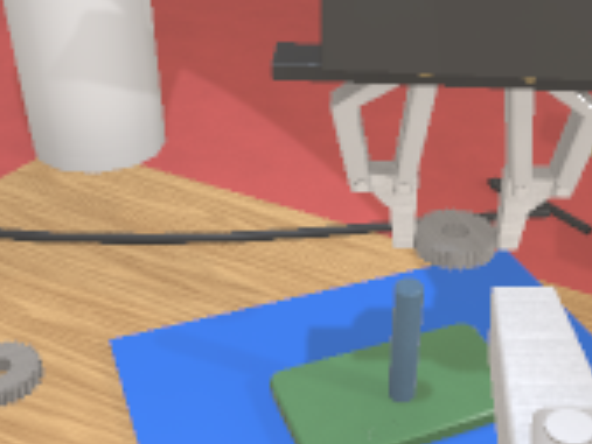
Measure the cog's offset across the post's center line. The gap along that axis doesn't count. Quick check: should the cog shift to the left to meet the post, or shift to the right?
It should shift to the left.
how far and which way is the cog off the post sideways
15 mm right
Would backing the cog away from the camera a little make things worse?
Yes
